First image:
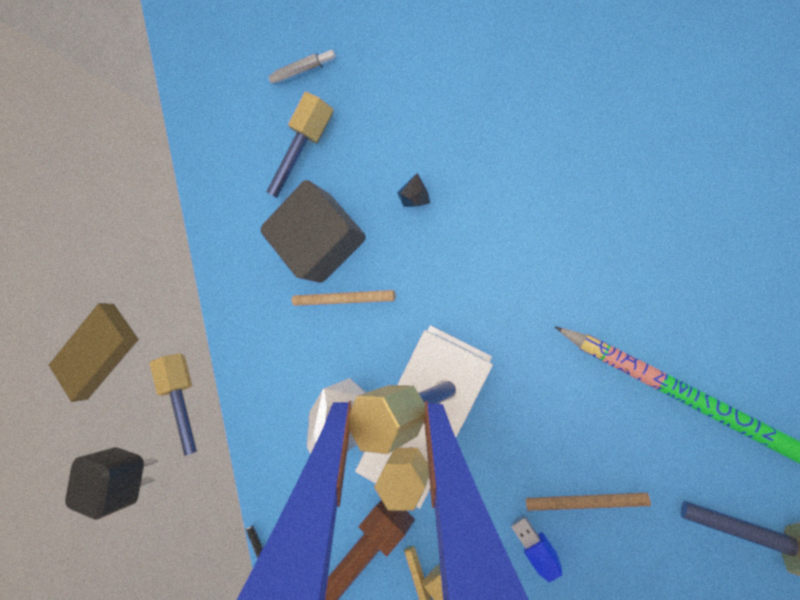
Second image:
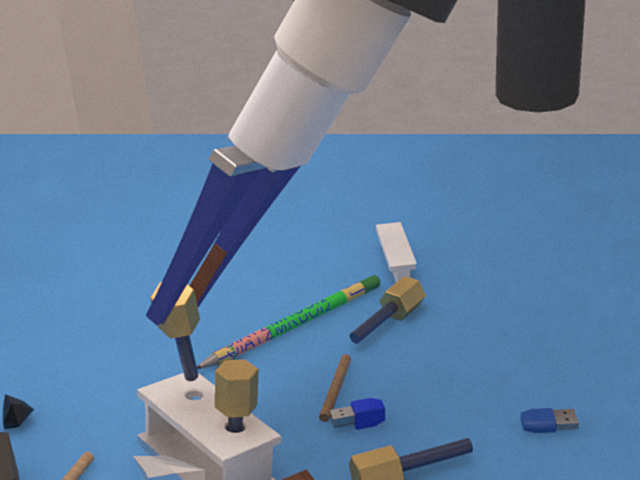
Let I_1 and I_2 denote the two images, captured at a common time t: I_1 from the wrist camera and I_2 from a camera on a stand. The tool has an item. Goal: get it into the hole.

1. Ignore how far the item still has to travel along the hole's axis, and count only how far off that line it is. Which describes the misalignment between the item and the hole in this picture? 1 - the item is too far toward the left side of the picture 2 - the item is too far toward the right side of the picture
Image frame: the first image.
2

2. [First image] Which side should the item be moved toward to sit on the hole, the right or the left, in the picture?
left

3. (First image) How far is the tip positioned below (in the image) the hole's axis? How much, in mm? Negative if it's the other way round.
-3

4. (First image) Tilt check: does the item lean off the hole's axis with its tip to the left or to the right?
right

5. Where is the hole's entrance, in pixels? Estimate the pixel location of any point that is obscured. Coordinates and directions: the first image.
[445, 391]

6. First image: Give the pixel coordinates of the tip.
[448, 389]

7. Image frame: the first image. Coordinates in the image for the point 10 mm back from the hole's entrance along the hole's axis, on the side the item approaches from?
[443, 395]

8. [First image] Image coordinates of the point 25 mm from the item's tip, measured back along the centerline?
[423, 400]

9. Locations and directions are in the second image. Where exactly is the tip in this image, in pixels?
[191, 375]

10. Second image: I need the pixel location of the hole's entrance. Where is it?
[194, 394]

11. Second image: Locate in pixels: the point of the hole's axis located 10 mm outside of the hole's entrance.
[194, 378]

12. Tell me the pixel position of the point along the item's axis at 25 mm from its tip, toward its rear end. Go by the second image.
[184, 344]

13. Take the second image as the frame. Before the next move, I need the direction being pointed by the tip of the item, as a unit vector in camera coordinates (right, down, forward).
[0.07, 0.73, 0.68]

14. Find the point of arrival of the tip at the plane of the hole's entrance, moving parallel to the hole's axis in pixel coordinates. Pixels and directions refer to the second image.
[191, 391]

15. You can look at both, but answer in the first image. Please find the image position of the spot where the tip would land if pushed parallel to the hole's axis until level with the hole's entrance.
[449, 385]
